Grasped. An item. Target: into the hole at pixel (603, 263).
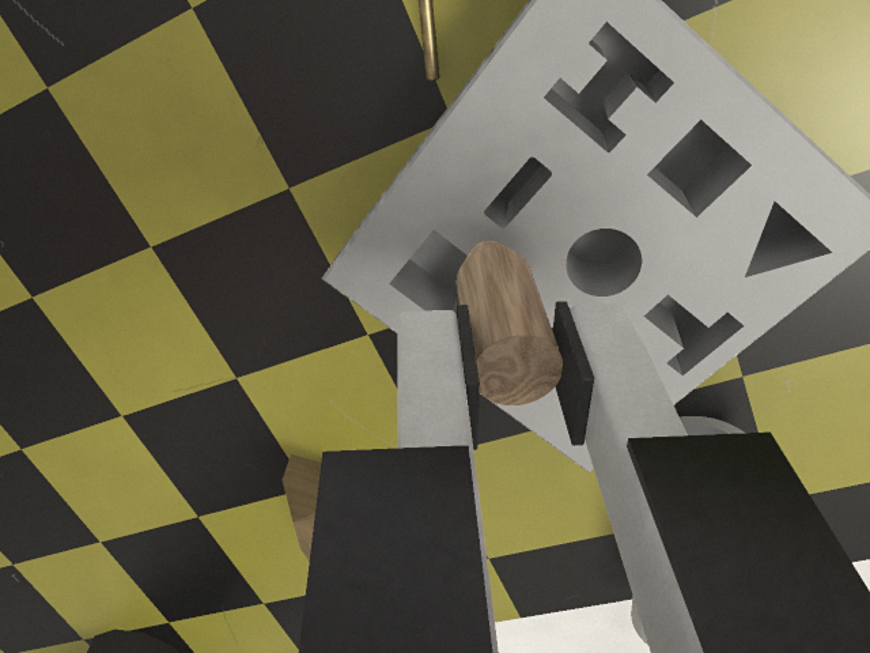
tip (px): (487, 257)
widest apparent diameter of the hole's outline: 77 px
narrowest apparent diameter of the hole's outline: 67 px
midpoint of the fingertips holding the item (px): (509, 335)
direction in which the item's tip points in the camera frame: [-0.07, -0.58, 0.81]
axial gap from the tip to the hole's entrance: 3.2 mm
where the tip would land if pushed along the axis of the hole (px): (488, 252)
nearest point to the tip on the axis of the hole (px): (604, 268)
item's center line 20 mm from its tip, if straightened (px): (480, 294)
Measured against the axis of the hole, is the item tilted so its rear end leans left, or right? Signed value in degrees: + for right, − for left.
11.7
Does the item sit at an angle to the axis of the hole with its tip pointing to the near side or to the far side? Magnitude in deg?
near side, 7.4 degrees
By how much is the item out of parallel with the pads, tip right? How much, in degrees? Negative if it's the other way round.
-1.5
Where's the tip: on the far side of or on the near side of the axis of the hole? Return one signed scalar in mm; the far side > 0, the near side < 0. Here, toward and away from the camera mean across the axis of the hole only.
-3.1
